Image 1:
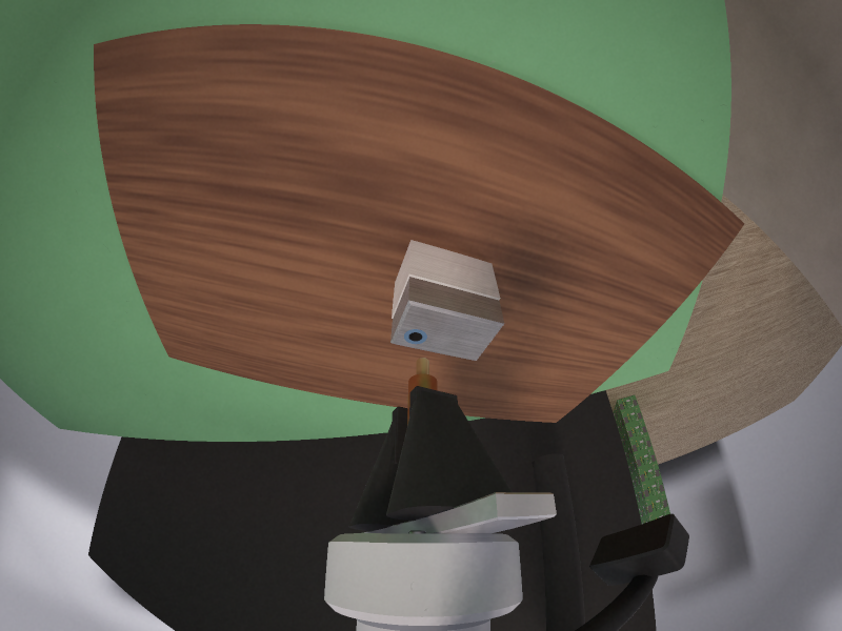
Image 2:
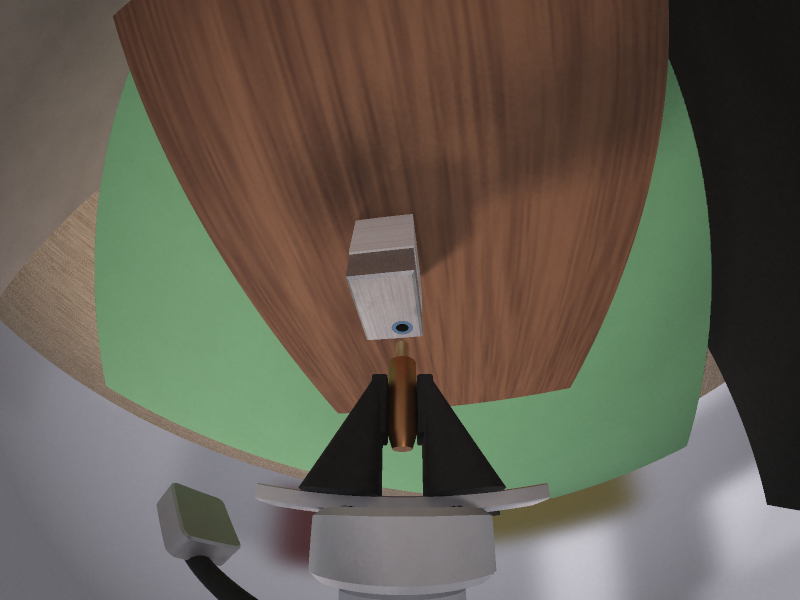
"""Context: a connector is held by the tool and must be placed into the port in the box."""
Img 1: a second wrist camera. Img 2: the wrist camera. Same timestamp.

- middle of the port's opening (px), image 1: (415, 336)
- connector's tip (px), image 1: (422, 360)
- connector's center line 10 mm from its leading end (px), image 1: (422, 379)
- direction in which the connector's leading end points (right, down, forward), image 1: [0.00, -0.71, 0.70]
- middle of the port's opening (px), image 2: (402, 327)
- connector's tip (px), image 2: (402, 342)
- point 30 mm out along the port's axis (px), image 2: (402, 382)
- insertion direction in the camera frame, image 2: [0.00, -0.71, 0.70]
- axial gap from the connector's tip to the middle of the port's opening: 12 mm
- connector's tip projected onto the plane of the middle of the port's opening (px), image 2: (402, 323)
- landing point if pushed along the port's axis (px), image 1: (422, 339)

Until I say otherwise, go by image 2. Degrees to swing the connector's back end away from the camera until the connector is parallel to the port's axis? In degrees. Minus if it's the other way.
0.0

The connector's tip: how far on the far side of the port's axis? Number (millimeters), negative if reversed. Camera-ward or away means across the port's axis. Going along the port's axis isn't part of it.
-4
